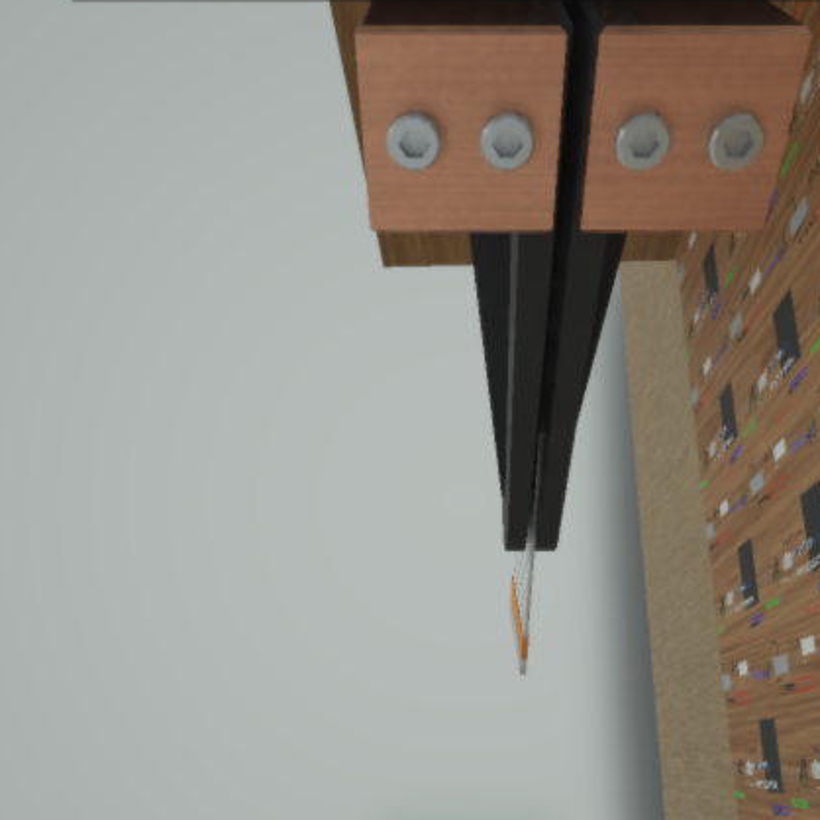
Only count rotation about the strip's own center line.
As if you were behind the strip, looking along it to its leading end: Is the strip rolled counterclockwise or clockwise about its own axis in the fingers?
counterclockwise
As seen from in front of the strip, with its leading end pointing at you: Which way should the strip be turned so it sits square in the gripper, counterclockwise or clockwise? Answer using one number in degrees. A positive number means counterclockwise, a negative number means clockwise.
4
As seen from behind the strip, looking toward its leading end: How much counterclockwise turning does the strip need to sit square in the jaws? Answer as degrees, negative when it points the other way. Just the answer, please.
-4
